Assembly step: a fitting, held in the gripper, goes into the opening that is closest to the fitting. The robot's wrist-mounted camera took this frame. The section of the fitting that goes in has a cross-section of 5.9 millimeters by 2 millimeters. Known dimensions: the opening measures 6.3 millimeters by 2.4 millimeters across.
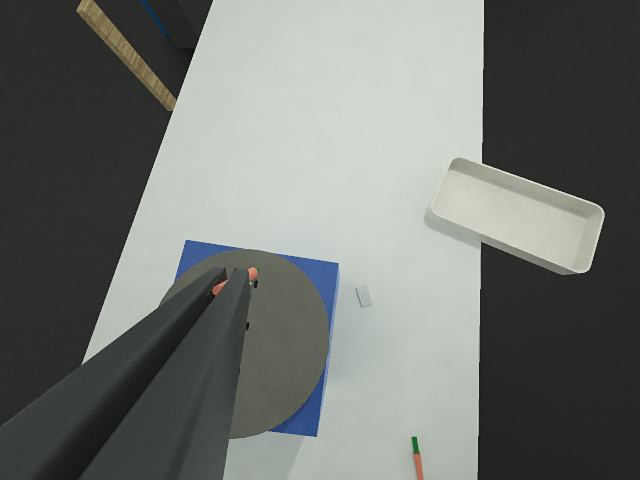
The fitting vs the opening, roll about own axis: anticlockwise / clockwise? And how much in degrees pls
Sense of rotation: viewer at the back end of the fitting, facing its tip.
Can't tell exactly from this view: probably between 21° clockwise and 10° anticlockwise. A closer look or another angle would help.
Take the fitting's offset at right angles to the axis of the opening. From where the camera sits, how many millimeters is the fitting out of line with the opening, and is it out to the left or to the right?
1.5 mm, to the right
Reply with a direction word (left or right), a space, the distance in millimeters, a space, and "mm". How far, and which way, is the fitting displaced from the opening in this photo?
right 1.5 mm
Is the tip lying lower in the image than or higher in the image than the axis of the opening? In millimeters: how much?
10.0 mm higher
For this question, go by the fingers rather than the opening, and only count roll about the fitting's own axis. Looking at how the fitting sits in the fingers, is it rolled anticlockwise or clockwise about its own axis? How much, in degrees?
Hard to tell from this view: somewhere between 18° clockwise and 13° anticlockwise. A closer look or another angle would help.
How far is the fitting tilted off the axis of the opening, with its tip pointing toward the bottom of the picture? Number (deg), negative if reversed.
-11
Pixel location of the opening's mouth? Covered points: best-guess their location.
(255, 284)
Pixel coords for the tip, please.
(257, 270)
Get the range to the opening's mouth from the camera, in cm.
19.5 cm
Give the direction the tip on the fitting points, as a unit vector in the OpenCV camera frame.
[-0.05, 0.03, 1.00]
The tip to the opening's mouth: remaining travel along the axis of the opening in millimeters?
Unclear from nearly end-on: about 1 to 22 mm. A side view would settle it.
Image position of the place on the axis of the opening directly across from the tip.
(254, 284)
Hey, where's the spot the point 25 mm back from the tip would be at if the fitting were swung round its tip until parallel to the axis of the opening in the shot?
(250, 267)
